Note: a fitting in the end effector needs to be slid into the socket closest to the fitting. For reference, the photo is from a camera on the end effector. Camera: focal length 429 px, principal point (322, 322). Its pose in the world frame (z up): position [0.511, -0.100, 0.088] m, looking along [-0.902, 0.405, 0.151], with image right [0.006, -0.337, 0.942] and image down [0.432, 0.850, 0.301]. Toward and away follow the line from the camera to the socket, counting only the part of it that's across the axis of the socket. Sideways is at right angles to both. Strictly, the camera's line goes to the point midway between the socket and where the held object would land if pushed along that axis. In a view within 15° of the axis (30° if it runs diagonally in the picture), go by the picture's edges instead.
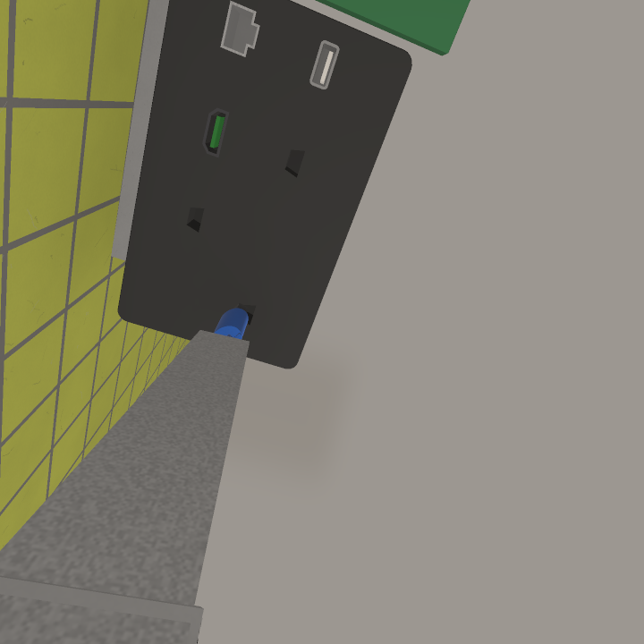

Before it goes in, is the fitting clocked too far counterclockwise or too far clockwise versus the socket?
clockwise
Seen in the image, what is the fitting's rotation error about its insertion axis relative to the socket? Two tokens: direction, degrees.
clockwise 27
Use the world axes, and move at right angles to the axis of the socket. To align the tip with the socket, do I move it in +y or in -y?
+y
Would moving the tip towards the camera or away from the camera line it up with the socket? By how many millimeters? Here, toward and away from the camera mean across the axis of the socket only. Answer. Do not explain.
Away, 3 mm
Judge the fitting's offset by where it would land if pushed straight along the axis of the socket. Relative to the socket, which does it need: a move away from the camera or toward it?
away
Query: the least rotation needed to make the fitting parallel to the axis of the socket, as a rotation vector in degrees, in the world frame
[0, 0, 0]
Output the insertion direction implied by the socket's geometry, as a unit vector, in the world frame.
[-1.00, 0.00, 0.00]
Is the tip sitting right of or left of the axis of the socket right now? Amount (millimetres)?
Left, 4 mm
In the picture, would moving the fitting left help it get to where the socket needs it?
No
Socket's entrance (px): (247, 313)
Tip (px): (238, 310)
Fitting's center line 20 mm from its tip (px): (229, 331)
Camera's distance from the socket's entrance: 19.4 cm
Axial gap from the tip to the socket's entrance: 6 mm
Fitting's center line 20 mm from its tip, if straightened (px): (229, 331)
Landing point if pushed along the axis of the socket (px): (240, 305)
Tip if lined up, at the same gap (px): (245, 319)
